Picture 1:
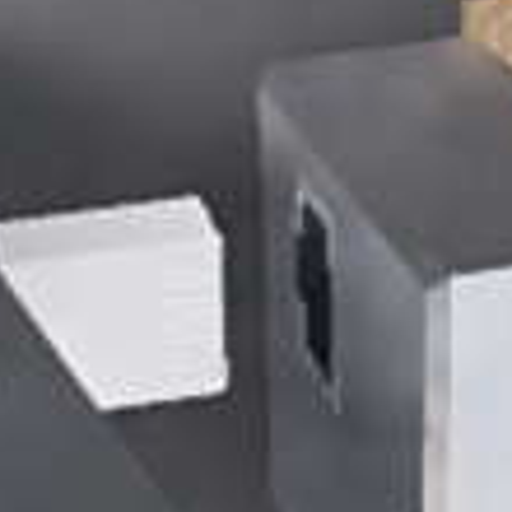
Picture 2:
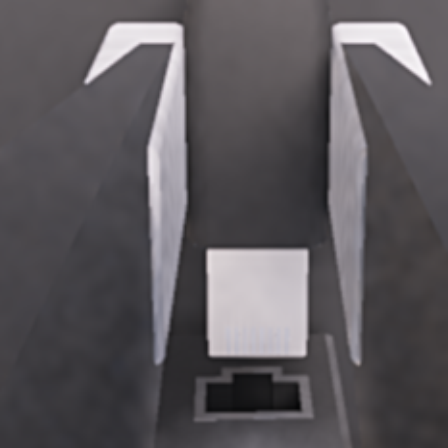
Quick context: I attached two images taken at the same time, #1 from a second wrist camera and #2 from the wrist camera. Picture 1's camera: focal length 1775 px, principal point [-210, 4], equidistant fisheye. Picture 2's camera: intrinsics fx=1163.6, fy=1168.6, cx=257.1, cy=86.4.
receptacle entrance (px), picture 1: [317, 290]
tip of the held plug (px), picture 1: [213, 293]
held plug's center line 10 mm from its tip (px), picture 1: [68, 313]
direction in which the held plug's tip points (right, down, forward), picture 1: [0.99, -0.12, -0.04]
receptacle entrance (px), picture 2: [253, 397]
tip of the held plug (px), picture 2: [257, 342]
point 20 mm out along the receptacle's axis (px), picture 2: [252, 250]
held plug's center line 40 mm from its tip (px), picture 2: [257, 26]
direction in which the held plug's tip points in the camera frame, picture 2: [0.00, 0.95, 0.31]
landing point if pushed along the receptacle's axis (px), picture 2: [257, 393]
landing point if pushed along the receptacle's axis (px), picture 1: [313, 278]
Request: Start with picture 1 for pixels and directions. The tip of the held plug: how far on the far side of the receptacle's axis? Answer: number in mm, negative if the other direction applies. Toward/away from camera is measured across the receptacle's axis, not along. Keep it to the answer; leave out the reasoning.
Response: 0.5
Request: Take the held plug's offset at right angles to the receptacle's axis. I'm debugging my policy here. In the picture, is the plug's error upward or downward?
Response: Upward
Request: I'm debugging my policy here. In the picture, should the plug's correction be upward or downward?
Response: Downward
